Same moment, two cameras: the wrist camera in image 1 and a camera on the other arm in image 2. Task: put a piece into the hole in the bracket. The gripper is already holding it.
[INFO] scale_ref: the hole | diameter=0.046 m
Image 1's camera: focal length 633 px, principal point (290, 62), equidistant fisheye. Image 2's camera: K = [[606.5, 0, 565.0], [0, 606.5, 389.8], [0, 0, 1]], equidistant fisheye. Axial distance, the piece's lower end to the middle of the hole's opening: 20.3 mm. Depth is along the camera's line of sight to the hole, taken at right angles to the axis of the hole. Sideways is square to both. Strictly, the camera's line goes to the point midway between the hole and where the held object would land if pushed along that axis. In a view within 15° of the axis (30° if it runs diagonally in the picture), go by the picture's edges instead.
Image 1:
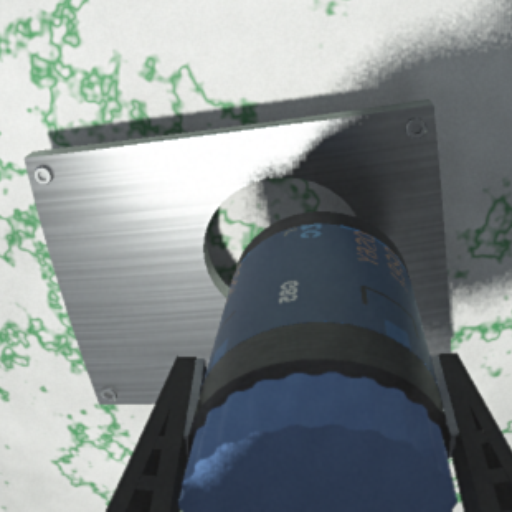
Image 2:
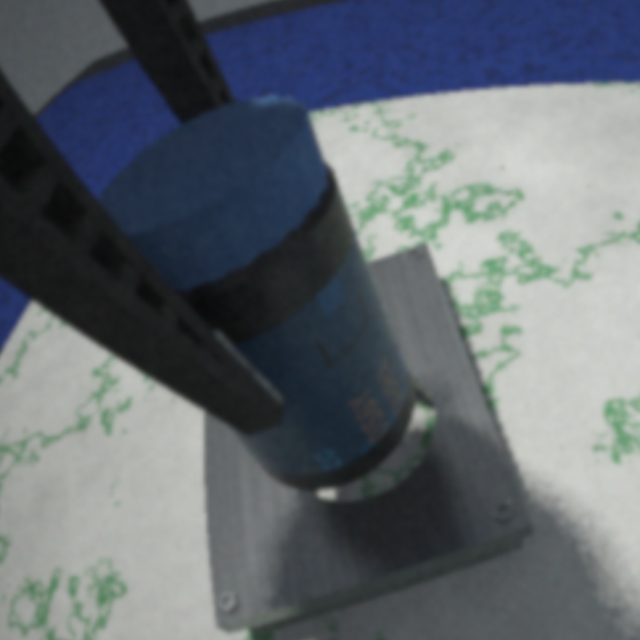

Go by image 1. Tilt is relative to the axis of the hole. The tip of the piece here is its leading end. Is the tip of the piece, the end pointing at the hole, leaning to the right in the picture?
Yes

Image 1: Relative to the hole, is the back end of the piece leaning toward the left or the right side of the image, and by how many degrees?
Toward the left side, 2 degrees

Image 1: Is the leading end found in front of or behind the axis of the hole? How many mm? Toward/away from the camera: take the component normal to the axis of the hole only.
0 mm

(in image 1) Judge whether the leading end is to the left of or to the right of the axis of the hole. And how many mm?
Right, 10 mm
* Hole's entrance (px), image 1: (284, 253)
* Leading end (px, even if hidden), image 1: (321, 288)
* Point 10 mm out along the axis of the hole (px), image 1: (283, 269)
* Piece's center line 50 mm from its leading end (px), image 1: (319, 416)
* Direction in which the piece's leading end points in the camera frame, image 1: [0.05, -0.16, 0.99]
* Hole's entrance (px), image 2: (358, 428)
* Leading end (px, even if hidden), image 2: (333, 417)
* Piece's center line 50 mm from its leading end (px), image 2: (249, 267)
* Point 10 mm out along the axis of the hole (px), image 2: (346, 408)
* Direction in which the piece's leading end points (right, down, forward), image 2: [0.06, 0.61, 0.79]
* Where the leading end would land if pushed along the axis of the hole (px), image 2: (359, 457)
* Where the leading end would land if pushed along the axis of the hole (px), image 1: (319, 252)

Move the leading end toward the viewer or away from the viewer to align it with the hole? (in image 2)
Away
